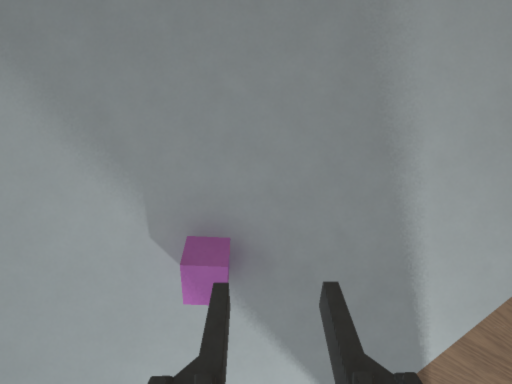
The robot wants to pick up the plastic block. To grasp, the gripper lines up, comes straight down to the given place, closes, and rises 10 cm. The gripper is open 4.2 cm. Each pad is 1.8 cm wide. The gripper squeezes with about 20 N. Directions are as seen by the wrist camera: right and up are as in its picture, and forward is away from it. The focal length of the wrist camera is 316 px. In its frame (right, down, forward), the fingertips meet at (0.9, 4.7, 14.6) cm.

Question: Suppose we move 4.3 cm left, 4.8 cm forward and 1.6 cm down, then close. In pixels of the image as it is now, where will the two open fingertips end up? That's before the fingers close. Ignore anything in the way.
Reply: (166, 296) and (235, 295)

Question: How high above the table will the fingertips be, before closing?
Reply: 3.1 cm

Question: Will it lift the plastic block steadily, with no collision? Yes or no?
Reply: No

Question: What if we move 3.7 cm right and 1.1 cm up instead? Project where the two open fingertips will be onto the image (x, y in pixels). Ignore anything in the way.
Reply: (309, 270) and (400, 269)

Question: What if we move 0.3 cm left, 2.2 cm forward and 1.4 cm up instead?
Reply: (228, 255) and (307, 254)
